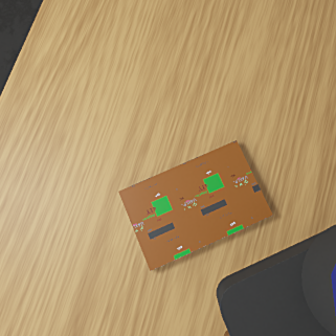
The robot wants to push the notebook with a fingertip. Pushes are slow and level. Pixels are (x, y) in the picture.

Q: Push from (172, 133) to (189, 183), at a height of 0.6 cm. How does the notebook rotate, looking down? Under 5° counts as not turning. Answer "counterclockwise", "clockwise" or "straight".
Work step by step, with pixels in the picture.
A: In the picture, it goes mostly down.
The center of mass is at (195, 203).
The push's line passes through the center of mass.
Pushing down, through the center of mass, slides it with almost no turn.
Answer: straight
